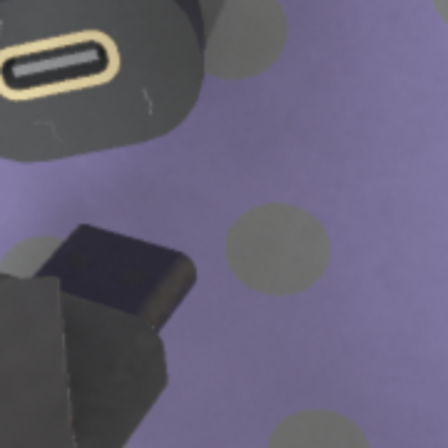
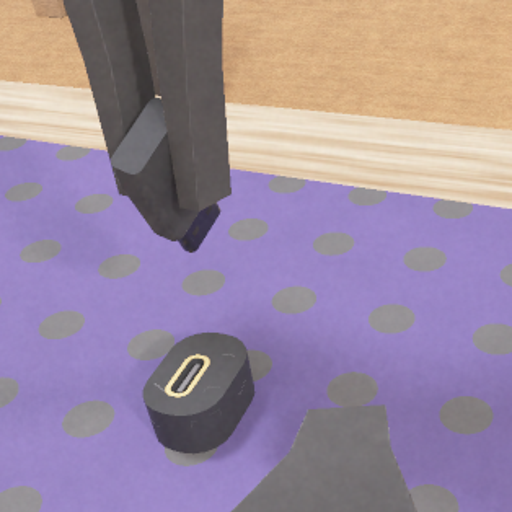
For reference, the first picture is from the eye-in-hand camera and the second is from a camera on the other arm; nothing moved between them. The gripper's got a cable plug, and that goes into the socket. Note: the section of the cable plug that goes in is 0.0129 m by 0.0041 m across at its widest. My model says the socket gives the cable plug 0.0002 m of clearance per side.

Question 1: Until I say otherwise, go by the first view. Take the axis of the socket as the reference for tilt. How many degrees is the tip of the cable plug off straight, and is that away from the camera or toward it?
18°, toward the camera

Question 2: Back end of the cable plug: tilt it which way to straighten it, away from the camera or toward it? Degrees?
Toward the camera, 18°

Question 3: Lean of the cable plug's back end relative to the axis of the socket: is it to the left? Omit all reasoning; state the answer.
Yes

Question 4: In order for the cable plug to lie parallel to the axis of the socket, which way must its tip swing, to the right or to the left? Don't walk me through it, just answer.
Left

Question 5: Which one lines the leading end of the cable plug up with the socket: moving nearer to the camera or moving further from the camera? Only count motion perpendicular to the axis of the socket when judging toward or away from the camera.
Nearer

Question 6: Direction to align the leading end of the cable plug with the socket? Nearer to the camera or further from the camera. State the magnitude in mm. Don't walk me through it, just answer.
Nearer, 1 mm

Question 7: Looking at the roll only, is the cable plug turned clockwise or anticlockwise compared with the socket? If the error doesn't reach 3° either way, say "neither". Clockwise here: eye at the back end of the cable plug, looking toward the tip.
Clockwise

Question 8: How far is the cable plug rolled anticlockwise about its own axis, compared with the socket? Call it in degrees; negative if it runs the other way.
-12
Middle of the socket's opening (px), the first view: (54, 65)
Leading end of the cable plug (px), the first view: (135, 253)
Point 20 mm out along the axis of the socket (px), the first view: (32, 134)
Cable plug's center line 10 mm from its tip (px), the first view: (80, 320)
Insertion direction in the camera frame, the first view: [0.15, -0.29, 0.95]
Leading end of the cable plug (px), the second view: (201, 228)
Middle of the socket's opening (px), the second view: (187, 375)
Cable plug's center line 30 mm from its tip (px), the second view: (155, 151)
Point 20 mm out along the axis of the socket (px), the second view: (170, 312)
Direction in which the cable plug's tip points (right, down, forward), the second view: [0.11, 0.31, 0.94]
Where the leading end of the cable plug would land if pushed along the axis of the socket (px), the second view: (229, 352)
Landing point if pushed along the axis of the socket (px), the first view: (154, 98)
